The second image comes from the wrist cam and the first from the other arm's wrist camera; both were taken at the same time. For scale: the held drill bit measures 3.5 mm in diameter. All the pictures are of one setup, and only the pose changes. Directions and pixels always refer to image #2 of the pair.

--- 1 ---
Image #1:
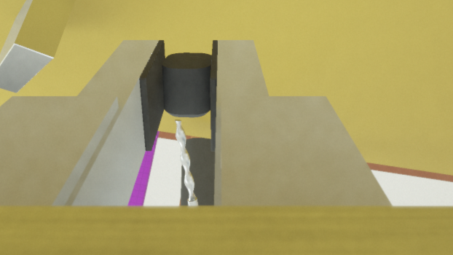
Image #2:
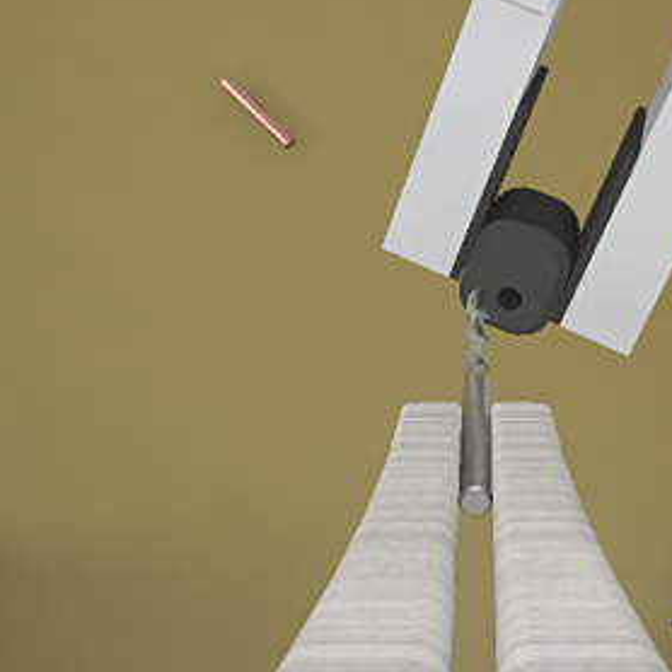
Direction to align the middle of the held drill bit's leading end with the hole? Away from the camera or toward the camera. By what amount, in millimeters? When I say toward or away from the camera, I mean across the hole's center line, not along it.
Away, 1.6 mm

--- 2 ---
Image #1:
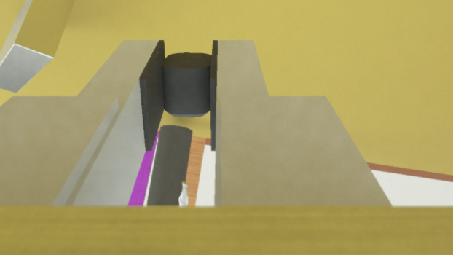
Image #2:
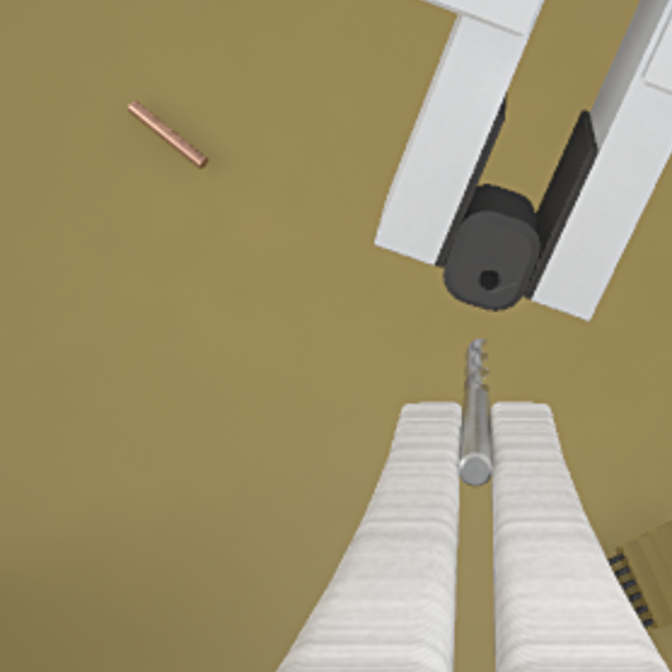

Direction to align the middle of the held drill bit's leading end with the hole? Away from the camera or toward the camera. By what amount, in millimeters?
Away, 3.1 mm

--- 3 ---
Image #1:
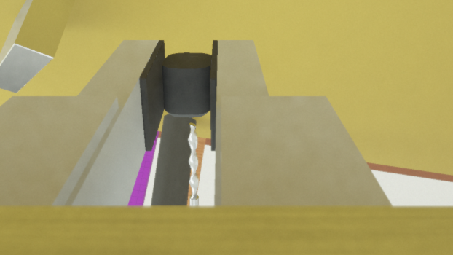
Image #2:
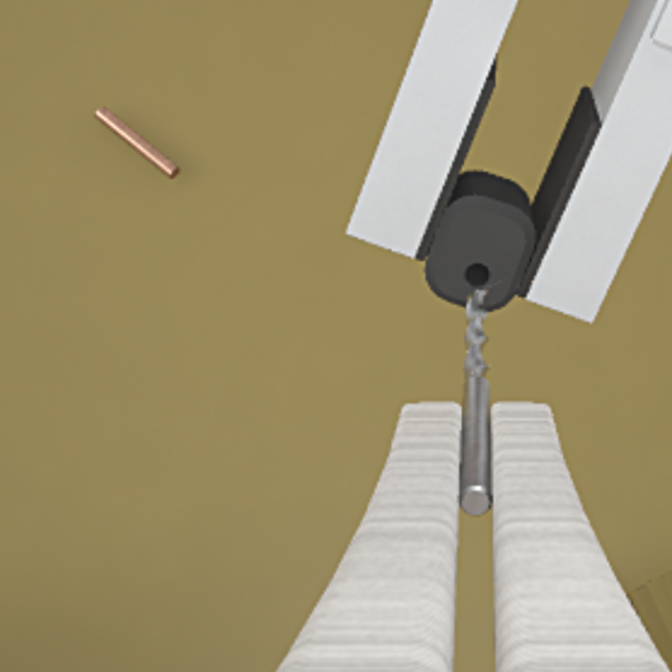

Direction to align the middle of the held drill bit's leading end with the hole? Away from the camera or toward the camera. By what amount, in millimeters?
0.0 mm

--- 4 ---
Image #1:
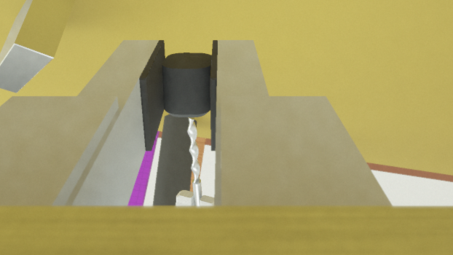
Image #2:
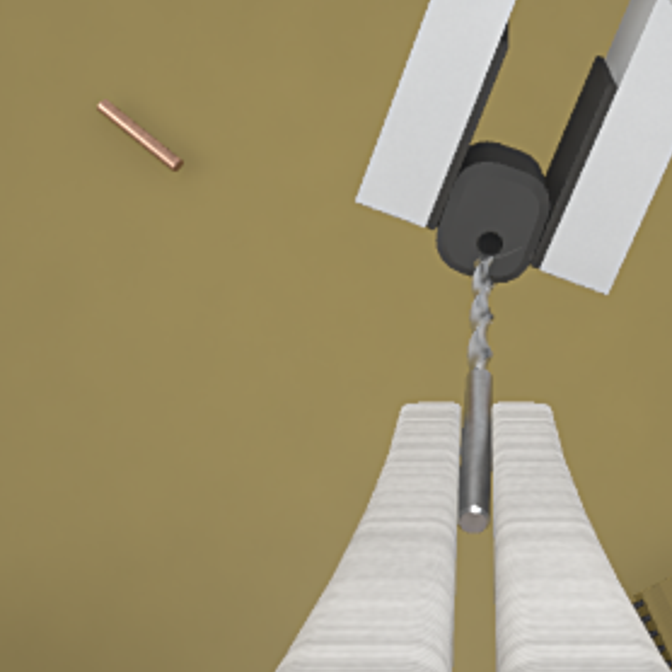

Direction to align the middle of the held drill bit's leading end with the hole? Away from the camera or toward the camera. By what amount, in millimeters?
Toward, 0.6 mm

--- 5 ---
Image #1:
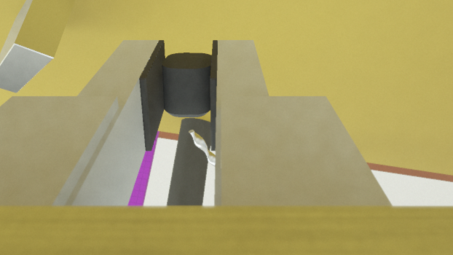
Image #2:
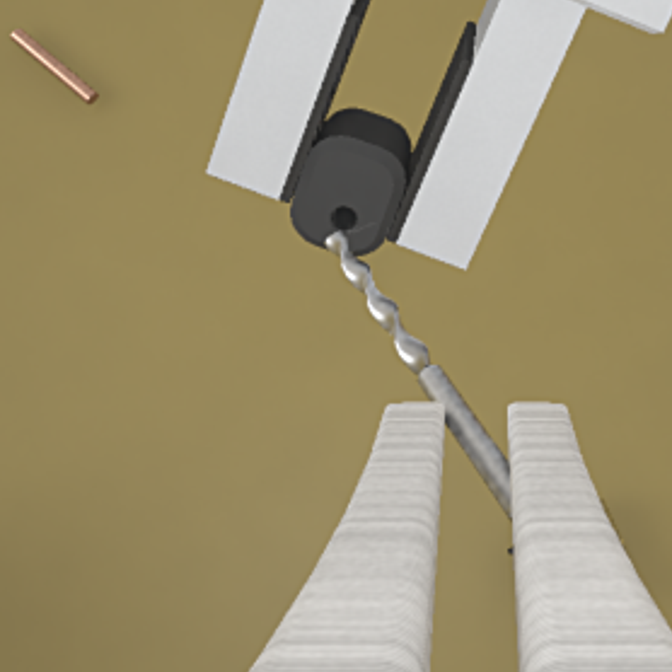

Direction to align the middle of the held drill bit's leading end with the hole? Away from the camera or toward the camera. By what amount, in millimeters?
Away, 1.2 mm
